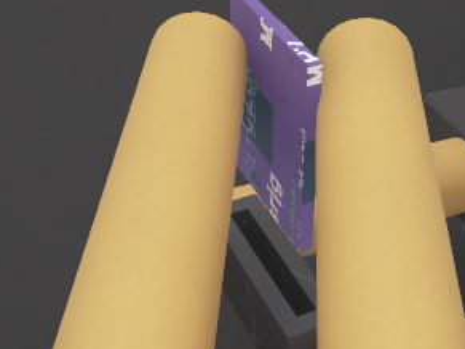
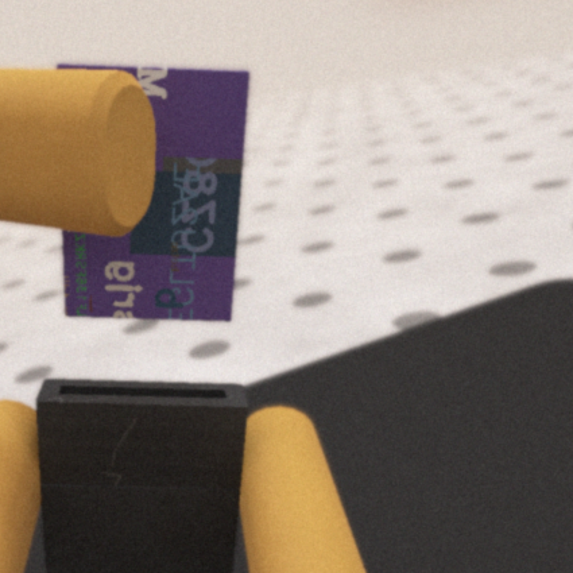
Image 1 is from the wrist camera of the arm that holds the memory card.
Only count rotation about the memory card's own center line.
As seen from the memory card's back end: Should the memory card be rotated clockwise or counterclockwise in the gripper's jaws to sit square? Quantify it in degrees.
clockwise, 28°
